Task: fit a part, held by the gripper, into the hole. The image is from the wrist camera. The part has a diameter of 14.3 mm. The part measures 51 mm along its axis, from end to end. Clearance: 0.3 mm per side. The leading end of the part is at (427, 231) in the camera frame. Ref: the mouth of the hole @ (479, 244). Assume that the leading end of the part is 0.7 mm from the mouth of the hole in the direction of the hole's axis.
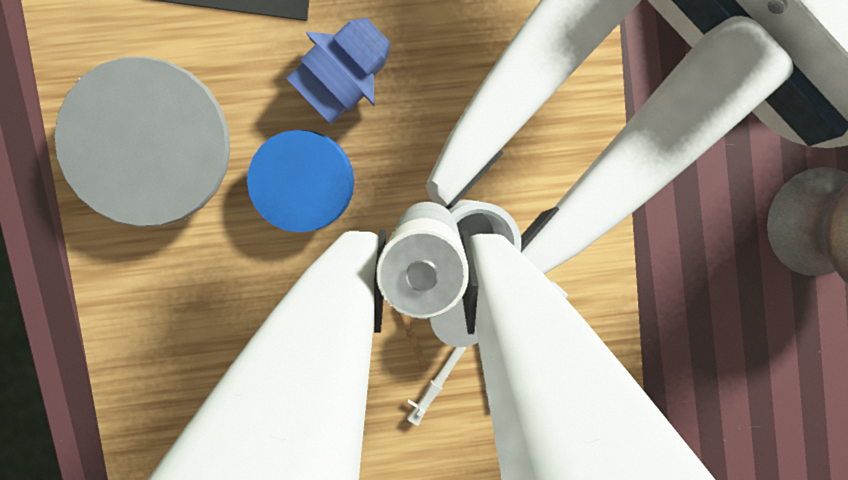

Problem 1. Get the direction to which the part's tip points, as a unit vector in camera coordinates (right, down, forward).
[0.02, -0.15, 0.99]
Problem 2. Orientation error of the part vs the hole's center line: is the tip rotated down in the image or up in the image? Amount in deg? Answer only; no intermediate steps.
up, 4°
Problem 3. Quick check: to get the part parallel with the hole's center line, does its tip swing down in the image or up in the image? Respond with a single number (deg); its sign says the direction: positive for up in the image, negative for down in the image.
-4
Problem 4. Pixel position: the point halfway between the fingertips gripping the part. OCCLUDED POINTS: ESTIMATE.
(423, 252)
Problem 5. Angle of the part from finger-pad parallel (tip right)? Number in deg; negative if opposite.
3
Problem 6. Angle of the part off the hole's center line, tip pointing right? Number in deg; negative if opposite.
3
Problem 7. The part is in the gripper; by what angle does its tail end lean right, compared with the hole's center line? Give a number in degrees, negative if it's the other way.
-3
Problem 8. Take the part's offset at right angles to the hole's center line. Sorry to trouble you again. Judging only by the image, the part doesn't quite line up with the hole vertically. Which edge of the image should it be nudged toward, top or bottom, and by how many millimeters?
Bottom, 3 mm
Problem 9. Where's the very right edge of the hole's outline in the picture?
(510, 244)
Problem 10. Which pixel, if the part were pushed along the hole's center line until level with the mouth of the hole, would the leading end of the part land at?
(427, 231)
